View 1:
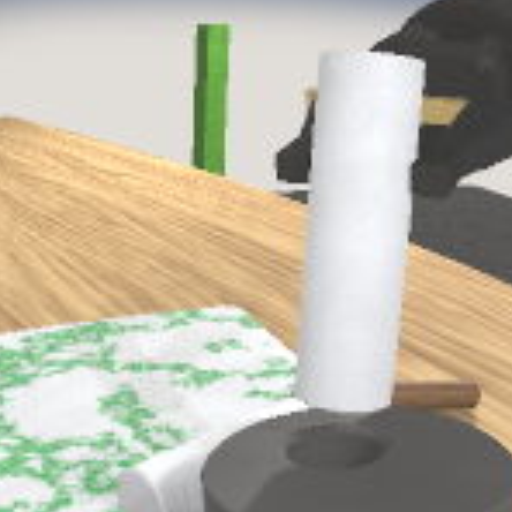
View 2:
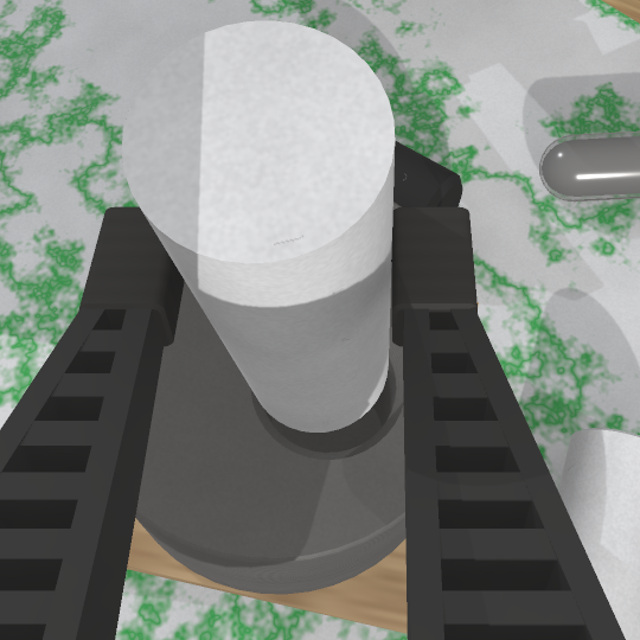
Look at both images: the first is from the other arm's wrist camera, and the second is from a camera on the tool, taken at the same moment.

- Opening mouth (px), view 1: (334, 445)
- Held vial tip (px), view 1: (342, 400)
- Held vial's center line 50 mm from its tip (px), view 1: (357, 225)
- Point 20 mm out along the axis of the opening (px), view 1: (333, 380)
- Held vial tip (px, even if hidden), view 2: (318, 363)
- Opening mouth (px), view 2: (329, 382)
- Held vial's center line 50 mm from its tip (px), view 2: (297, 282)
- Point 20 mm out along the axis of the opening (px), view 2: (330, 348)
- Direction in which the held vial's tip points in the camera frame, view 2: [0.00, 0.37, 0.93]
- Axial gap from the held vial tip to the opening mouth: 14.0 mm
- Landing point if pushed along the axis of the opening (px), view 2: (318, 385)
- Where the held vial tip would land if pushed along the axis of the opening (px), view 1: (343, 444)

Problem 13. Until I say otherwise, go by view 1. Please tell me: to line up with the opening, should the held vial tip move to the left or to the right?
Left

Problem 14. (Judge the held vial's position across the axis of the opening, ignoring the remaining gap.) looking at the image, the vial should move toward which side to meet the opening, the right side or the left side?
the left side

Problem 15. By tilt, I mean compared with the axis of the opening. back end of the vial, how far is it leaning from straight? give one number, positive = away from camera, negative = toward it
+4.2°

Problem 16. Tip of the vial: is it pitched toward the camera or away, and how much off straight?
Toward, 4.2°

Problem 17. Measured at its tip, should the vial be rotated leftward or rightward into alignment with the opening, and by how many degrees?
Rightward, 5.9°

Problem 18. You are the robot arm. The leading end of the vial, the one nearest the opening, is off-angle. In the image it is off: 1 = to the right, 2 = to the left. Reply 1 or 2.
2
